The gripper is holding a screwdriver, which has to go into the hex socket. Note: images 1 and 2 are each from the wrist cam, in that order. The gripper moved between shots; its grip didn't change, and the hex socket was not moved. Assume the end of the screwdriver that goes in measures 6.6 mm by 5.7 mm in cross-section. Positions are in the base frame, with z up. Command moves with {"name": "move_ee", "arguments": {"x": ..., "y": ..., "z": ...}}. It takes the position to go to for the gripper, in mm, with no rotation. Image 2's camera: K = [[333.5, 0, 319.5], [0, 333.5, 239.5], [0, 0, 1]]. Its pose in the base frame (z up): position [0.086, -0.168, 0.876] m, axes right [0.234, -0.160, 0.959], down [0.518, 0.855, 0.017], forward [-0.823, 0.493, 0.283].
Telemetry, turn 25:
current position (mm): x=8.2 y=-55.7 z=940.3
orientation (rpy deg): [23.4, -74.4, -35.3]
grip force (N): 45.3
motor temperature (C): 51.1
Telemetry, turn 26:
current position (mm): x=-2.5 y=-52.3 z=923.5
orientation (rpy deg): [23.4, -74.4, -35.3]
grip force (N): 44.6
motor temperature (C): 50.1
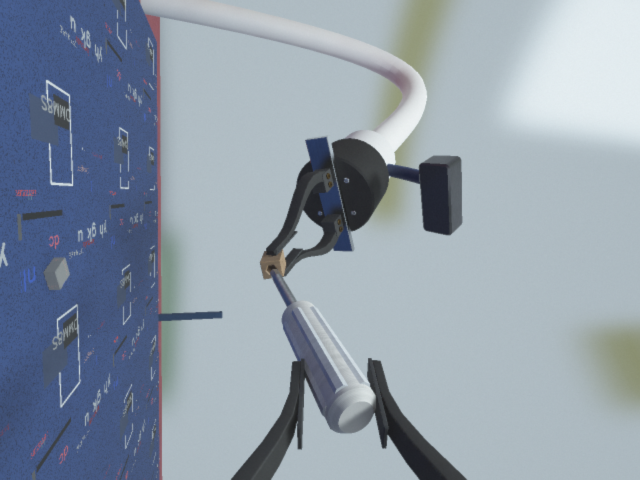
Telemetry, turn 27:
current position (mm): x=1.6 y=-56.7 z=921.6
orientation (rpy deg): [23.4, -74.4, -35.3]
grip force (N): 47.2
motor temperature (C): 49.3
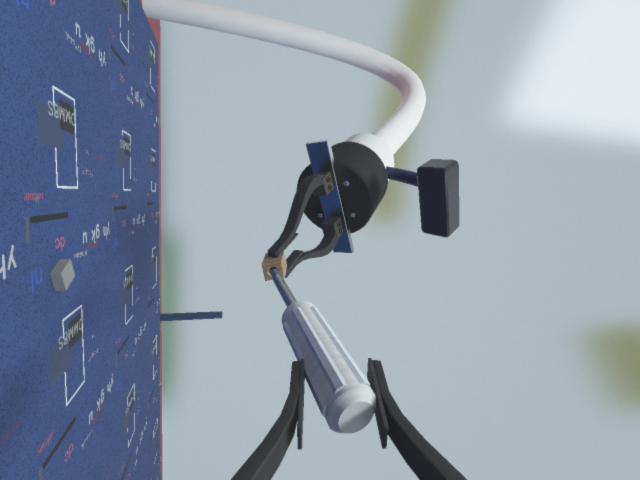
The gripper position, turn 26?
x=-2.5 y=-52.3 z=923.5
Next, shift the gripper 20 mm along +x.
{"name": "move_ee", "arguments": {"x": 21.6, "y": -56.7, "z": 921.6}}
